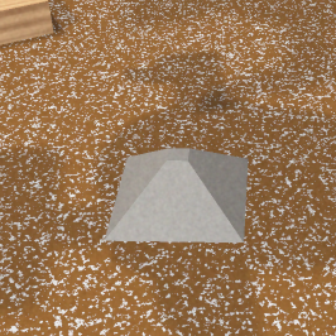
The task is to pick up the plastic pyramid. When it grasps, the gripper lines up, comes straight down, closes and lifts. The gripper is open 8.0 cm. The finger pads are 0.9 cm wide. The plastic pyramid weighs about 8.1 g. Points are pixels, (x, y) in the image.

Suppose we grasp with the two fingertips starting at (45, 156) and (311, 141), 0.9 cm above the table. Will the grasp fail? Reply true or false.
true
